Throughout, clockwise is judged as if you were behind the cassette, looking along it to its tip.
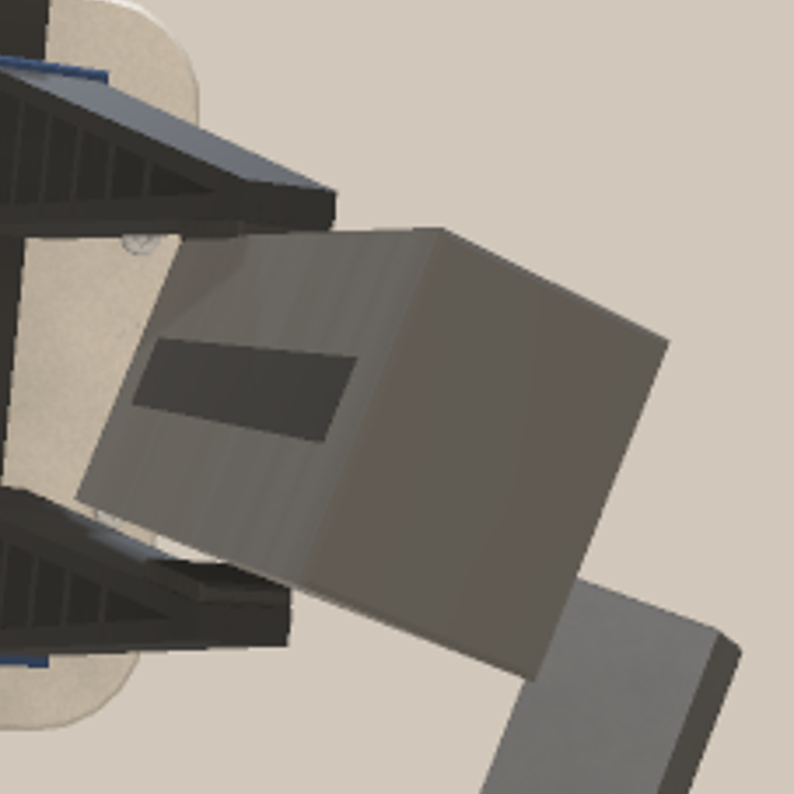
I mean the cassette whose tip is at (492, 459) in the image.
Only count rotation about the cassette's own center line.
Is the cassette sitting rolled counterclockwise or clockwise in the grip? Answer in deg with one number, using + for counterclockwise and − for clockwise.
17
